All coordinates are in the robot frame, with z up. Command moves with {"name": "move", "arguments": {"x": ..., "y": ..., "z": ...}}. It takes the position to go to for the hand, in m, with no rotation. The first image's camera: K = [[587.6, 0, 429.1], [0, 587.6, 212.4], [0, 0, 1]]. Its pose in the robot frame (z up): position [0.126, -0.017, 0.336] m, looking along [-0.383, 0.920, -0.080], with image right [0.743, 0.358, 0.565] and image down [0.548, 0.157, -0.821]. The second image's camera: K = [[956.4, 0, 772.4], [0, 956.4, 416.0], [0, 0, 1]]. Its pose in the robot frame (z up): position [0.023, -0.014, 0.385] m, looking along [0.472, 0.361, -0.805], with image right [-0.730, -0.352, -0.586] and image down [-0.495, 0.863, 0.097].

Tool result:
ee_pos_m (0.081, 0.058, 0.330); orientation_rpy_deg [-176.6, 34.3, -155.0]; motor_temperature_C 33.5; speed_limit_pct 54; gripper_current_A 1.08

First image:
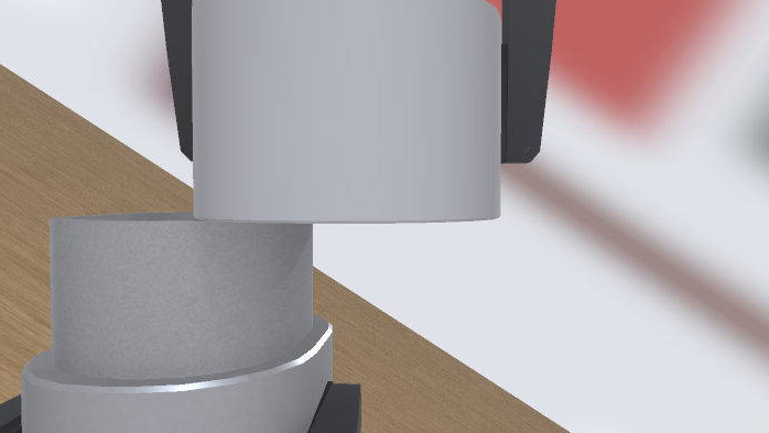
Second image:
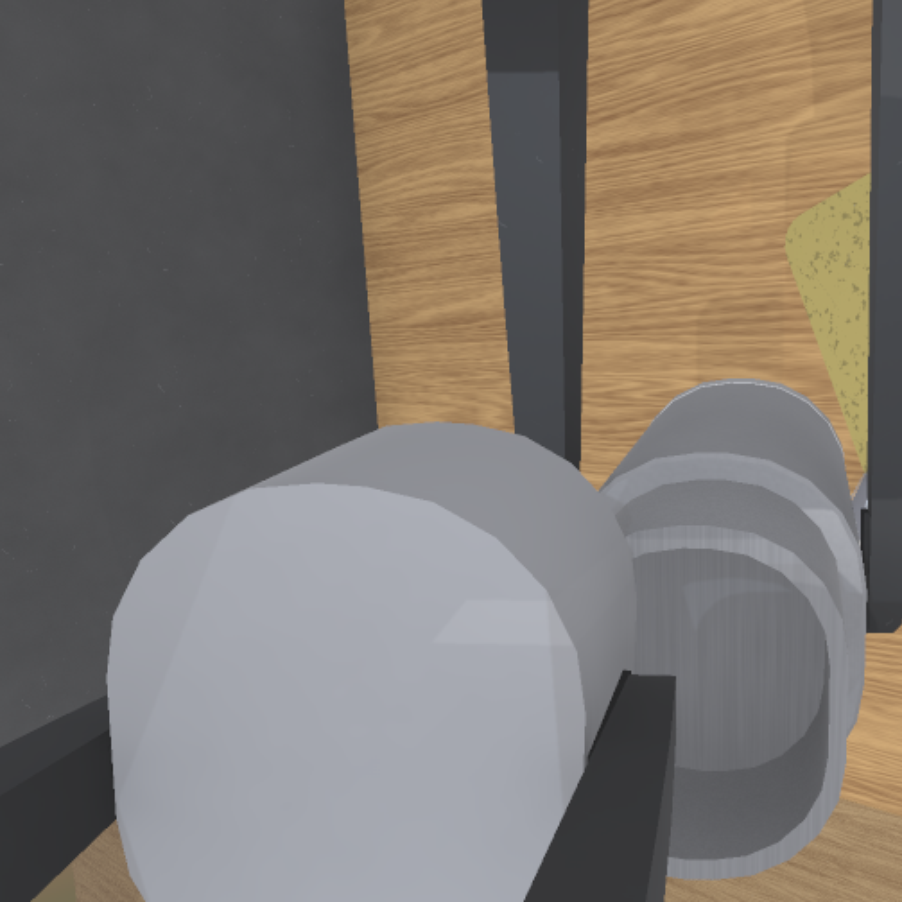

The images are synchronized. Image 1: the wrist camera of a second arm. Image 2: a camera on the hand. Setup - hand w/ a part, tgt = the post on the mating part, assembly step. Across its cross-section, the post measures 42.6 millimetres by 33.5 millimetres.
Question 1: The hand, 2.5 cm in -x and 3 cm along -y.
{"name": "move", "arguments": {"x": 0.056, "y": 0.028, "z": 0.330}}
